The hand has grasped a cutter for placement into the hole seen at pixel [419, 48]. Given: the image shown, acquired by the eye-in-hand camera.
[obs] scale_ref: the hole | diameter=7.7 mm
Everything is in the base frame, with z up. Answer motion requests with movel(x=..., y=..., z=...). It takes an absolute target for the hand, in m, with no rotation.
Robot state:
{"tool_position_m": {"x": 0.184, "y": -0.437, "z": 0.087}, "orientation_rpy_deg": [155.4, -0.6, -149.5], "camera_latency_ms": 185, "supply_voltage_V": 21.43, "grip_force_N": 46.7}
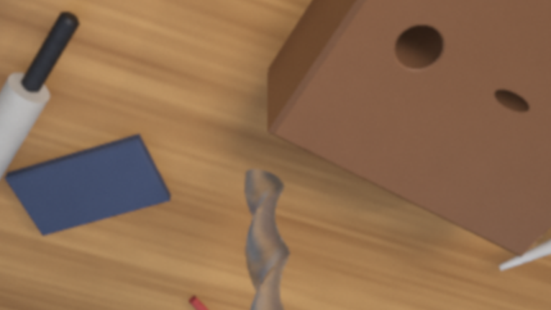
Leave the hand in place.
movel(x=0.184, y=-0.437, z=0.087)
